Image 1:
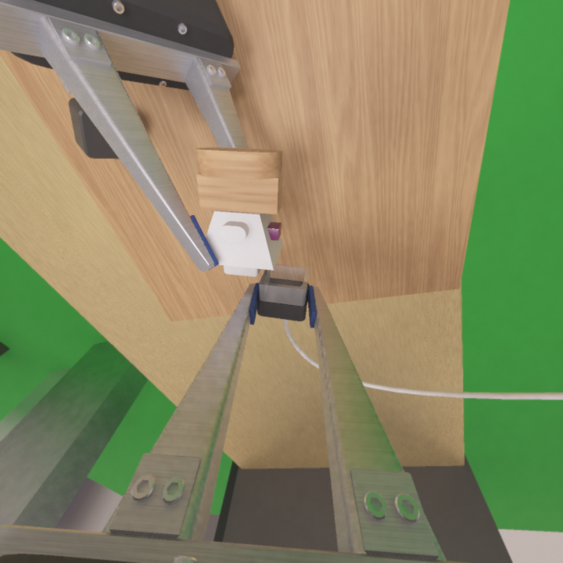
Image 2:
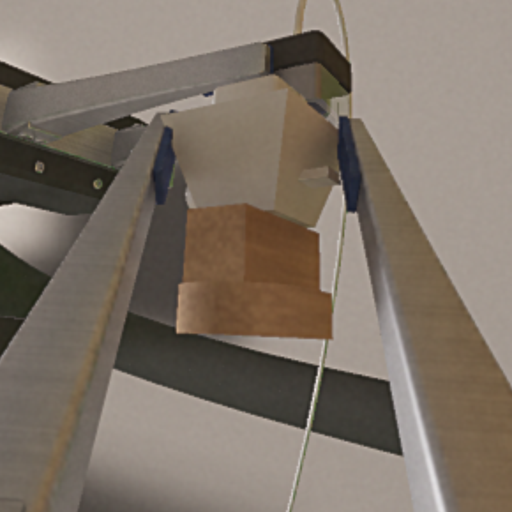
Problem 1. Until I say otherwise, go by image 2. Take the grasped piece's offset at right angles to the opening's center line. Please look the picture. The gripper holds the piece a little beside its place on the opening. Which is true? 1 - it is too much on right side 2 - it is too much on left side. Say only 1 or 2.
2
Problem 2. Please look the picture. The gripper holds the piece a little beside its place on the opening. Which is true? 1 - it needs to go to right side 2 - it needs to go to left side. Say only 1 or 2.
1
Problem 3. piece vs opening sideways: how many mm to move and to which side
11.6 mm, right
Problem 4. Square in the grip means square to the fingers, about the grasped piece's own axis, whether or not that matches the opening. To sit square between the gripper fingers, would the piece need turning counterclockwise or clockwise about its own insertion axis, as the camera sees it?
Clockwise
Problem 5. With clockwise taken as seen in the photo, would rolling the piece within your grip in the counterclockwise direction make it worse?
Yes
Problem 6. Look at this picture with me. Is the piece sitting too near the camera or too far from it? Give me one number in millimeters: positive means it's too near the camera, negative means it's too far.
+24.7 mm
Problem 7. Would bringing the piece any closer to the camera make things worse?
Yes
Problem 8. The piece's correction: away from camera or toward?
Away from the camera.
